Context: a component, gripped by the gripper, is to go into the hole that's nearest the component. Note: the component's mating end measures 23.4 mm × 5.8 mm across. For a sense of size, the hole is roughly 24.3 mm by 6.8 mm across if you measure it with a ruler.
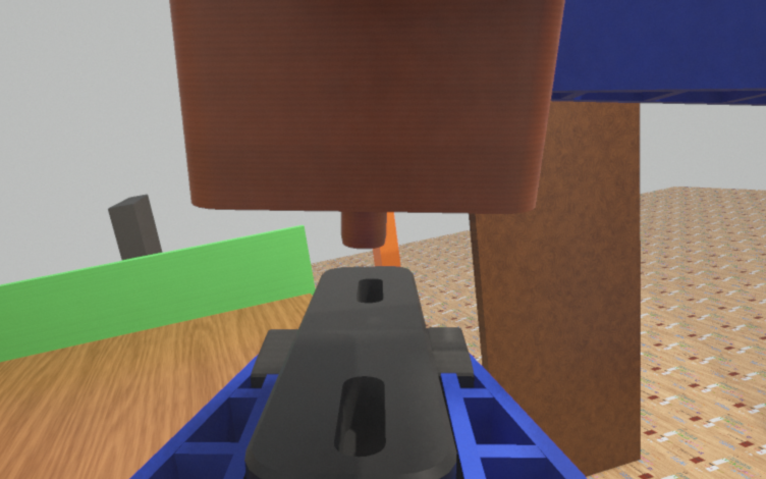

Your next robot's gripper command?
Tilt the component's back end 2.4° to the left and 6.8° away from the viewer, pivoting on its tip. Shift the component 1.2 mm to the left and 6.8 mm toward the viewer. Then slide it straight in.
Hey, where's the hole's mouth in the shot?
(361, 410)
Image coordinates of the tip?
(365, 225)
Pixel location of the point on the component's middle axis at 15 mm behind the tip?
(367, 115)
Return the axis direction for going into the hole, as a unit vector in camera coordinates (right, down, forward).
[0.04, 0.96, 0.29]
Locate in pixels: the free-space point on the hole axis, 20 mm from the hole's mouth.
(357, 276)
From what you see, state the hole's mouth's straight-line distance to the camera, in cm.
8.2 cm
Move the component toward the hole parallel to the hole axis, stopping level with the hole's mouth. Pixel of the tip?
(369, 390)
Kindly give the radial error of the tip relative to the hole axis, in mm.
6.9
